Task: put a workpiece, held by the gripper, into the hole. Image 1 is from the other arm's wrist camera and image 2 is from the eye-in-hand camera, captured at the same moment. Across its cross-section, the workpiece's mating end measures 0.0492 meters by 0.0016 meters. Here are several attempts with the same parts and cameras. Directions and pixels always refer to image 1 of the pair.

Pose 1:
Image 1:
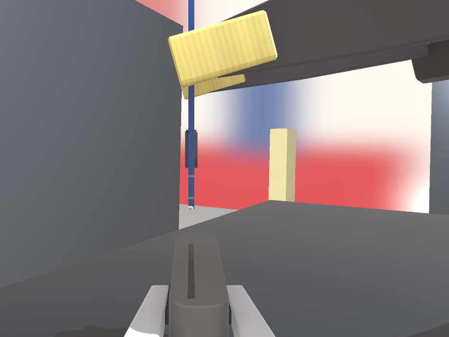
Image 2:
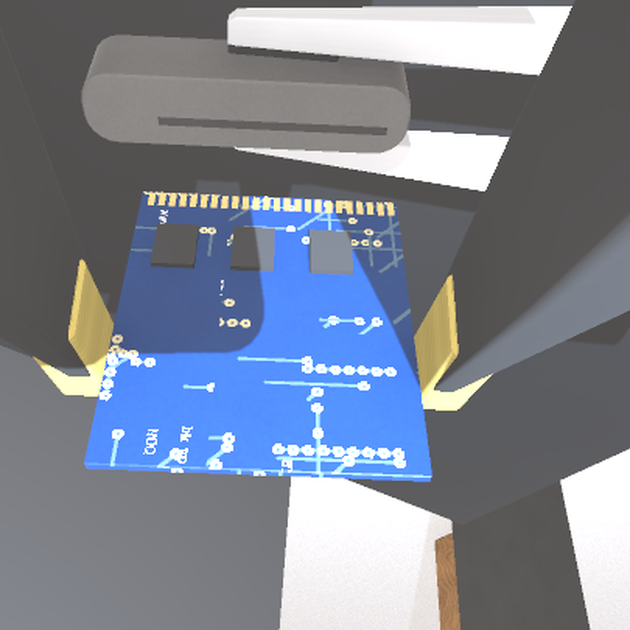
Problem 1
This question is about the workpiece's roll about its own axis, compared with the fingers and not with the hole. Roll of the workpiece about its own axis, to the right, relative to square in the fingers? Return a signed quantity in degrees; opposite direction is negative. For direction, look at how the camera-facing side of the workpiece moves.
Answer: 0.0
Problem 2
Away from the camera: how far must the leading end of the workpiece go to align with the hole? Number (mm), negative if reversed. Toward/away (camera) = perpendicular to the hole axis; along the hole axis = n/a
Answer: 0.0
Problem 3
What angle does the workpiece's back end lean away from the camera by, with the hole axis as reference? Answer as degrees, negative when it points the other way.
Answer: 0.0
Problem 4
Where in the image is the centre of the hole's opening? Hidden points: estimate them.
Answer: (191, 265)
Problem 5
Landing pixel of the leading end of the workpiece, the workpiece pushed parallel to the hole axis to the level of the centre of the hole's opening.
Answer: (191, 265)

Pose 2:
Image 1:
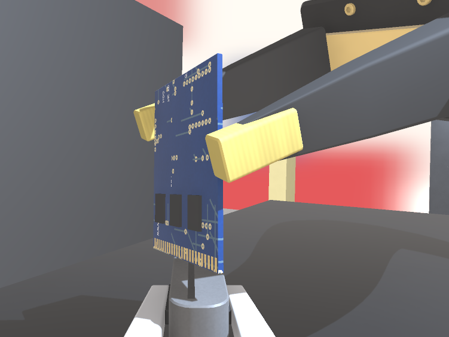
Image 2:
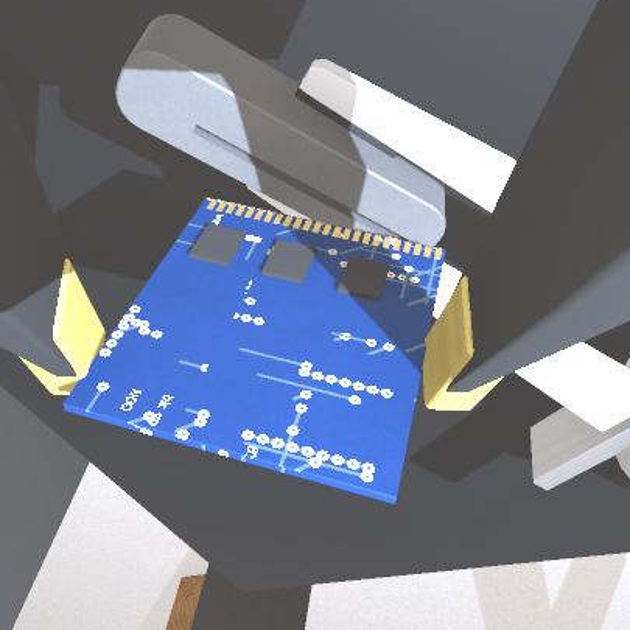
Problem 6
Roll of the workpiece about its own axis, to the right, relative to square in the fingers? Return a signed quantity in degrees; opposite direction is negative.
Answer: -1.1
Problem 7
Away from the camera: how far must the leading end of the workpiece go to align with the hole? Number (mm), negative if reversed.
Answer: 5.7
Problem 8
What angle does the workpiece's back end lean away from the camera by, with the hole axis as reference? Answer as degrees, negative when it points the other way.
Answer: 9.3
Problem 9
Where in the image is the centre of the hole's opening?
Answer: (191, 265)
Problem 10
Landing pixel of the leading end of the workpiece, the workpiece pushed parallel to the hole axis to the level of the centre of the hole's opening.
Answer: (182, 272)
